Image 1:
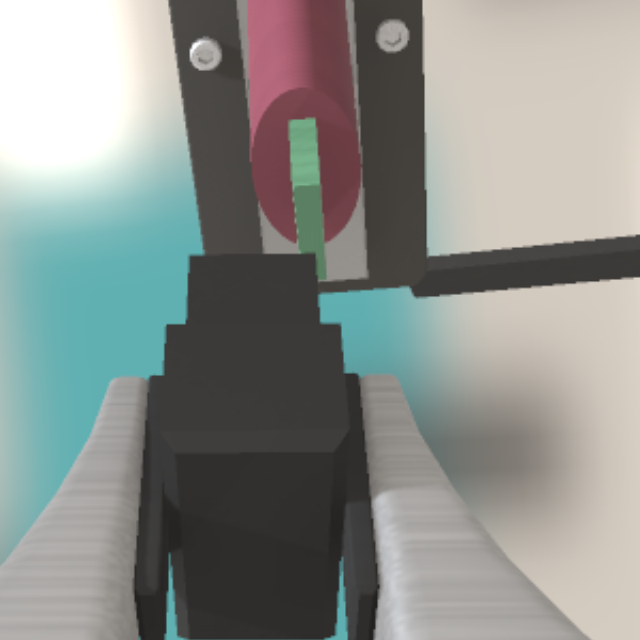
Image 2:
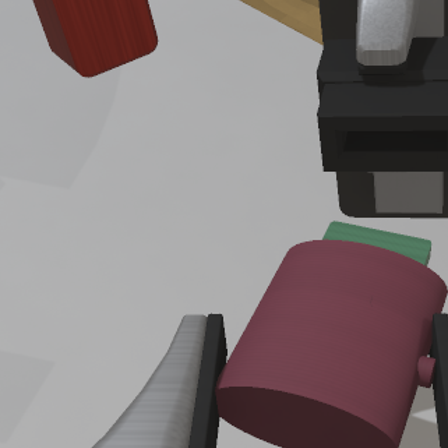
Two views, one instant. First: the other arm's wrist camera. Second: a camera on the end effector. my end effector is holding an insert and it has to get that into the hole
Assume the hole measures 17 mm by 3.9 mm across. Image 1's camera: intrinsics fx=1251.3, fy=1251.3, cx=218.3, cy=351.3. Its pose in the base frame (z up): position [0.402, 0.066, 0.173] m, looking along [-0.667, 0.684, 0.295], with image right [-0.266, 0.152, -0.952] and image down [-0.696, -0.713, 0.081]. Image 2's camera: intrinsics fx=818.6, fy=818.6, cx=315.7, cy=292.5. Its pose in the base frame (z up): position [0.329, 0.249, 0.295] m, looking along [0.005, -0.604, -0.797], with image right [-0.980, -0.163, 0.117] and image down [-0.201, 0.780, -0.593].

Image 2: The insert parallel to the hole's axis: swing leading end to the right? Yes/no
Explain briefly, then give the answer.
Leading end at (381,236)
30 mm back along its center line: (318,381)
If it were straight, that would be at (360,387)
The difference has a component of 42.2 px to the left
At about 7.86 px/mm, that's 42.2 / 7.86 = 5.4 mm
Its rear end leans asin(5.4 / 30) = 10° that way, so its leading end points to the right
Final answer: No
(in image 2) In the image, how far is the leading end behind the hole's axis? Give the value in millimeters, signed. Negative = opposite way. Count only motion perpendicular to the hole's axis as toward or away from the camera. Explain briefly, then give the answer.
Image 2: leading end at (381,236), hole at (393,144)
Image 1: leading end at (310,235), hole at (253,349)
Let g be the gap along the axis, d the offset away from image 2's camera, and s the offset to the right in image 2
s ≈ 0.0 mm
In image 2 it looks 14.0 mm out along the axis: 0.55 g + 0.83 d = 14.0
In image 1 it looks 6.1 mm across the axis (right is positive): 0.99 d + 0.15 s = 6.1
Solving: g = 16.2 mm, d = 6.2 mm
Final answer: 6.2
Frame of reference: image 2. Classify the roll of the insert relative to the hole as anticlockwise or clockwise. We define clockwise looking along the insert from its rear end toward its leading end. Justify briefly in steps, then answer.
Across its leading end, its midline runs from (334,227) to (429,246)
Matched to the hole, that would run from (334,230) to (429,243)
So it's rolled about 5° clockwise
Final answer: Clockwise
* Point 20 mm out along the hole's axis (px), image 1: (252,220)
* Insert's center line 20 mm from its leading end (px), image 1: (302,101)
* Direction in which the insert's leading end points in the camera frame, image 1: [0.00, 0.81, -0.58]
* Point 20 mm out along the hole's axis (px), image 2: (383,221)
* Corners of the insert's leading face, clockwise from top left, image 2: (334,220), (430,240), (428,253), (334,233)
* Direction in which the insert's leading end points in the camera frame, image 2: [0.32, -0.66, 0.68]
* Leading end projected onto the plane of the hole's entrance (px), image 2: (389,175)
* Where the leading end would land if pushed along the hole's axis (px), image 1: (317,342)
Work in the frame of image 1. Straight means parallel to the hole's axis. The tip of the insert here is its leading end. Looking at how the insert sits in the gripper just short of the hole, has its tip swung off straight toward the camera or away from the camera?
Its tip has swung 10° away from the camera.
